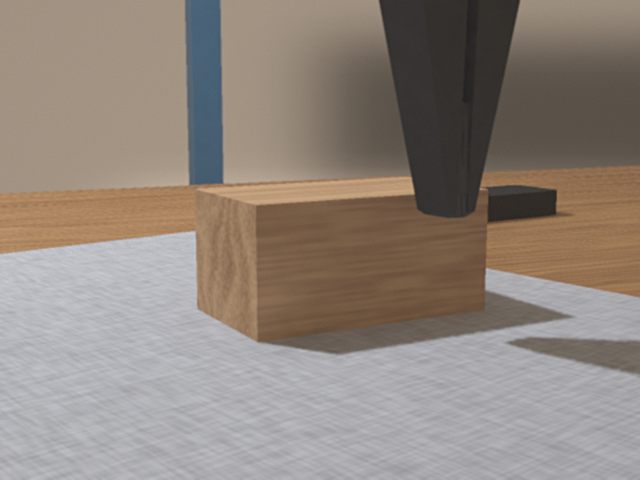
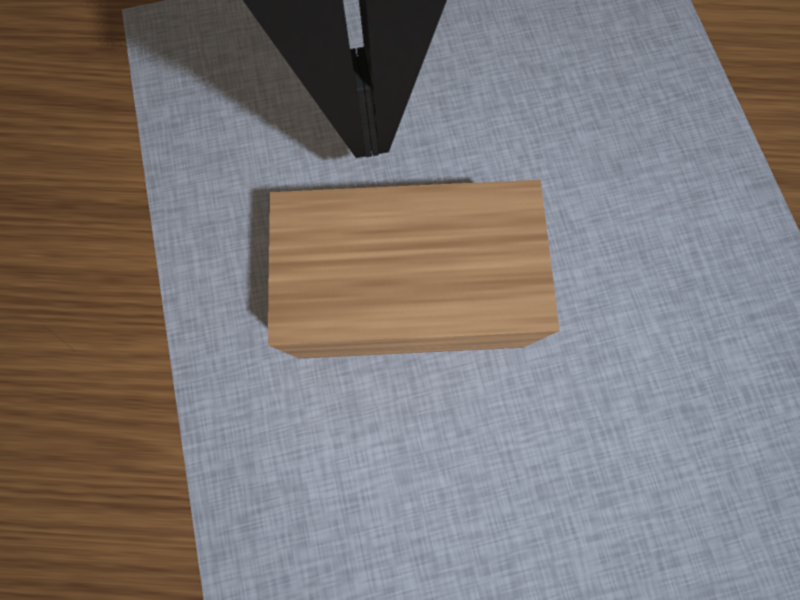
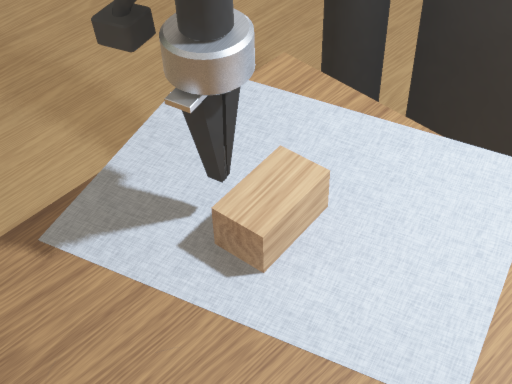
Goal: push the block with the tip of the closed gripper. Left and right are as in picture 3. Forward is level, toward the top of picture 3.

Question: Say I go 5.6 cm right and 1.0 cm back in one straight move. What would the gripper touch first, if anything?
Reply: The block
